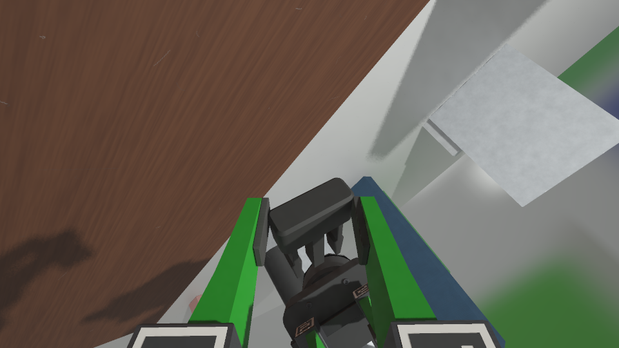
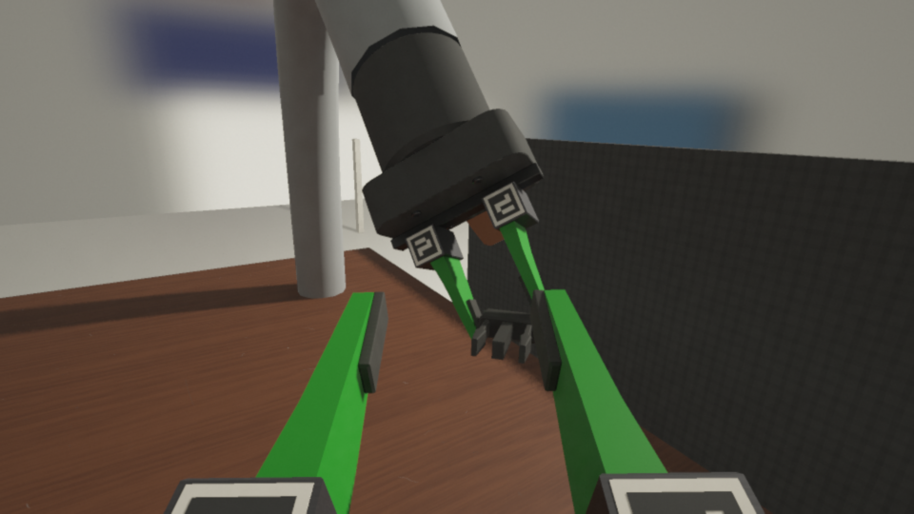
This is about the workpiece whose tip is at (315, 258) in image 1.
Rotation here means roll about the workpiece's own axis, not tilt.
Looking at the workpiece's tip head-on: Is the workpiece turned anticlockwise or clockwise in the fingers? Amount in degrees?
30 degrees clockwise

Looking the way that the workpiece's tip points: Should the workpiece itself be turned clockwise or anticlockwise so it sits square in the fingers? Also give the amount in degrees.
30 degrees clockwise

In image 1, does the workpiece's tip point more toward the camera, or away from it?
Away
